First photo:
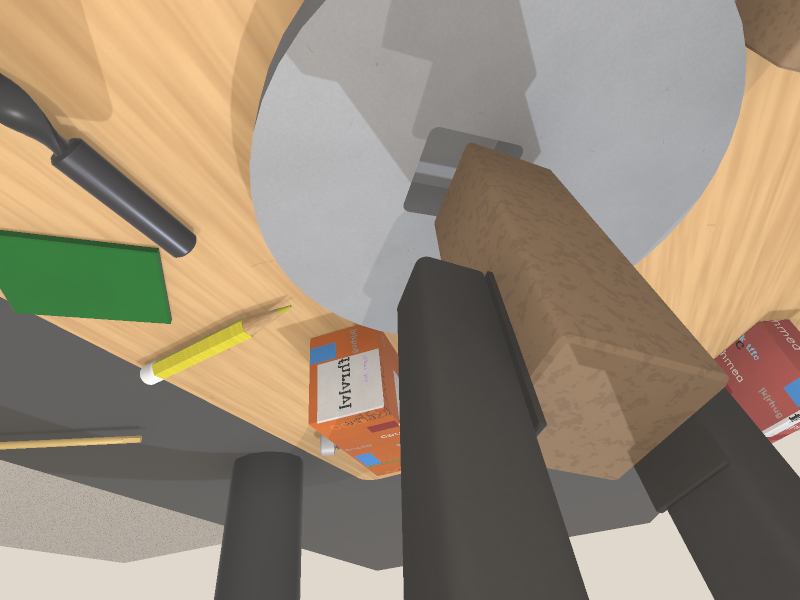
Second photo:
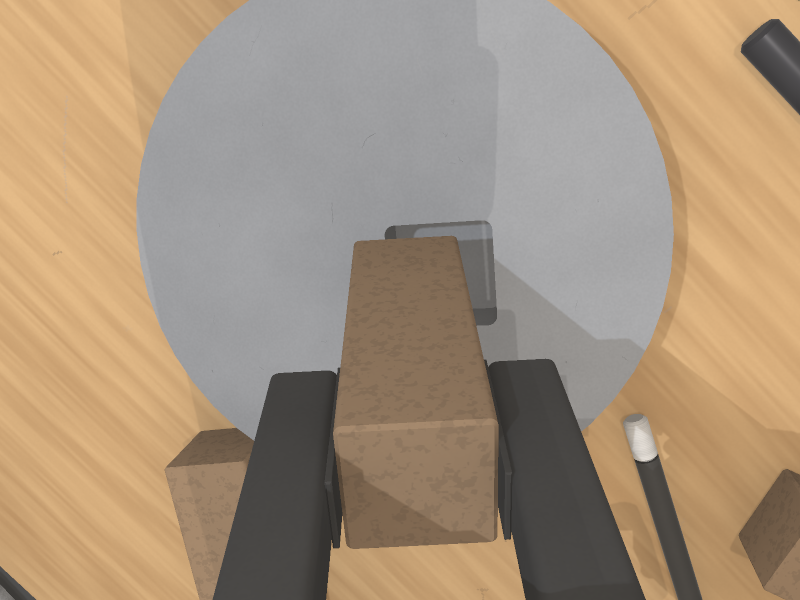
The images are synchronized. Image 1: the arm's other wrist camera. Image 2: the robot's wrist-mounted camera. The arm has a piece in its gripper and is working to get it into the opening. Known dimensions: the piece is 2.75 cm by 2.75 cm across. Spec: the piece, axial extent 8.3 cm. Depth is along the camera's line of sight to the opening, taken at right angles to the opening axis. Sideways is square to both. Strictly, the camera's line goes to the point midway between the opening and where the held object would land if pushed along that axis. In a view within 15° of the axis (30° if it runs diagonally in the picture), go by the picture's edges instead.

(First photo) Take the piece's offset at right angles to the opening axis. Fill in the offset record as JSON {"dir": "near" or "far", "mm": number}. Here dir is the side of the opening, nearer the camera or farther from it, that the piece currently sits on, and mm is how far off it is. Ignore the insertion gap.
{"dir": "far", "mm": 5.4}
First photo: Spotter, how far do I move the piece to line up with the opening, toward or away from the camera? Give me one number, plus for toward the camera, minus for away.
+5.4 mm
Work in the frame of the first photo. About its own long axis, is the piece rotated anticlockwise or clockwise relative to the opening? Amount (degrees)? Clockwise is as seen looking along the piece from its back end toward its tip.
clockwise, 3°
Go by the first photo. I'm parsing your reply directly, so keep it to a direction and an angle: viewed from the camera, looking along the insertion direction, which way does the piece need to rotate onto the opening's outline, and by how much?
counterclockwise 3°
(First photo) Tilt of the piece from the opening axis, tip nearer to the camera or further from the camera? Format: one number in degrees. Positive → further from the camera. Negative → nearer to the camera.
15
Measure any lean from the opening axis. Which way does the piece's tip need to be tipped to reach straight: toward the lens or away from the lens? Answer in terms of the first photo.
Toward the lens, by 15°.
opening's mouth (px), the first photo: x=460, y=180
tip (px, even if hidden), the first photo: x=490, y=198
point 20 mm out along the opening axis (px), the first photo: x=475, y=222
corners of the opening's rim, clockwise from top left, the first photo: x=432, y=125, x=526, y=146, x=483, y=223, x=401, y=210
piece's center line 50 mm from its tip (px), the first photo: x=535, y=294
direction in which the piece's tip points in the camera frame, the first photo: [-0.02, -0.60, 0.80]
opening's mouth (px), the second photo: x=441, y=275
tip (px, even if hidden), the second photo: x=407, y=283
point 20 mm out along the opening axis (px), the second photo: x=432, y=294
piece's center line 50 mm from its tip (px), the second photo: x=413, y=385
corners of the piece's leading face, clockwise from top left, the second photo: x=356, y=242, x=454, y=237, x=456, y=323, x=363, y=328
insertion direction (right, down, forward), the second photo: [0.16, -0.27, 0.95]
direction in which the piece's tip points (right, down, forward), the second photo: [-0.01, -0.45, 0.89]
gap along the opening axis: 7.0 mm
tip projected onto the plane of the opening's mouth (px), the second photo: x=411, y=277
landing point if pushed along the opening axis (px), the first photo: x=485, y=184
